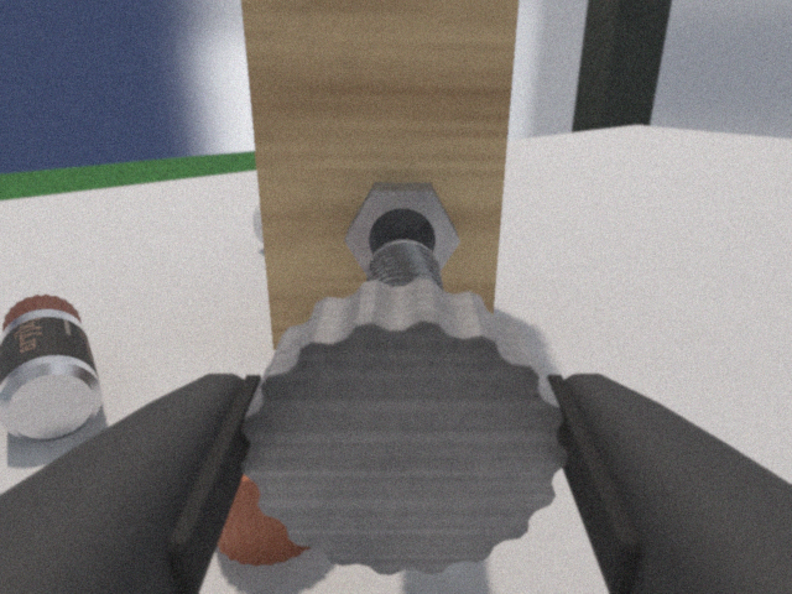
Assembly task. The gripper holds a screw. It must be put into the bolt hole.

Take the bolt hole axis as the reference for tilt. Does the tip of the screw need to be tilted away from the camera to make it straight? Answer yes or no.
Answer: yes

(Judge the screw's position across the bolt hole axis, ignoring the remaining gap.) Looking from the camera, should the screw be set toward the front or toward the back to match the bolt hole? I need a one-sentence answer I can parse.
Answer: It should be set toward the front.

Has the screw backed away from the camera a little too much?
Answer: Yes

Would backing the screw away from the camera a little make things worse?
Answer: Yes
